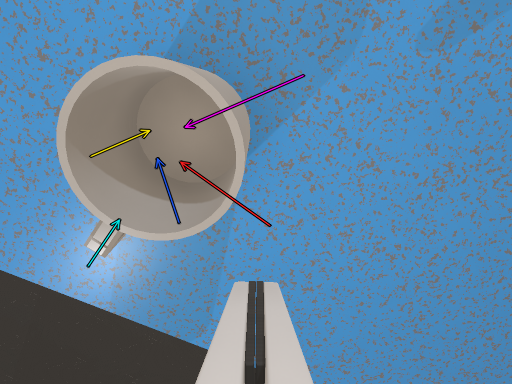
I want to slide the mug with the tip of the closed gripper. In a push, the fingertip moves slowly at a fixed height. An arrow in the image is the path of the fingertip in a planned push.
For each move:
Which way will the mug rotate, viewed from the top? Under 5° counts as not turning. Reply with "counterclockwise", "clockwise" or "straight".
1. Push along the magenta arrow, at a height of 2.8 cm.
counterclockwise
